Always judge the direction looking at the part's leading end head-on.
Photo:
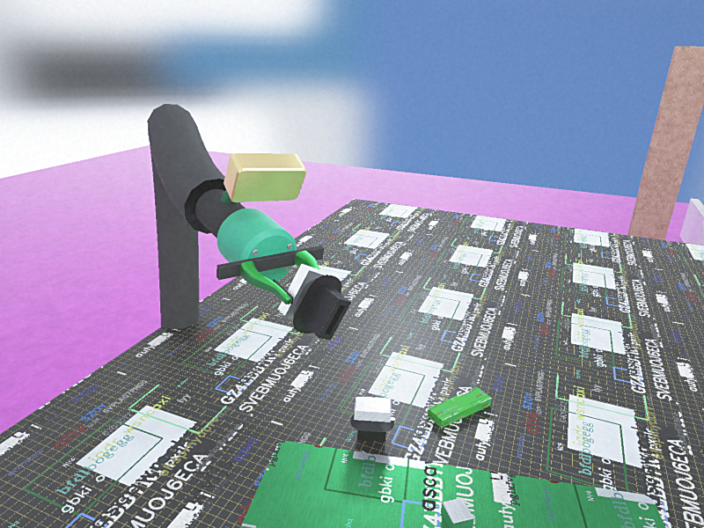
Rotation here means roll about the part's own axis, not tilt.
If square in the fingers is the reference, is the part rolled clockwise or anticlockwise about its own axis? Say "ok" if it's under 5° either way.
Clockwise
